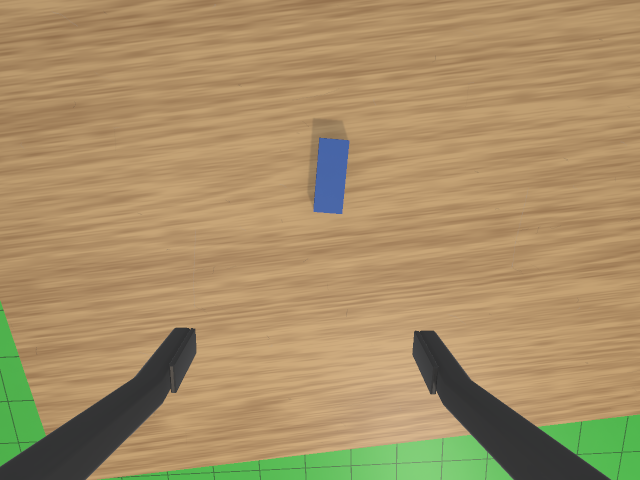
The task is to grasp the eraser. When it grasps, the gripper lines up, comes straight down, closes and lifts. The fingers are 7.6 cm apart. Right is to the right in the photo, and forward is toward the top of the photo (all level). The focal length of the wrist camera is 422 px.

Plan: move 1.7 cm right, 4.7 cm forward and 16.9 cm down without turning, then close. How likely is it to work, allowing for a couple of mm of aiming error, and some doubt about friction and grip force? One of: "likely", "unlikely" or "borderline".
likely
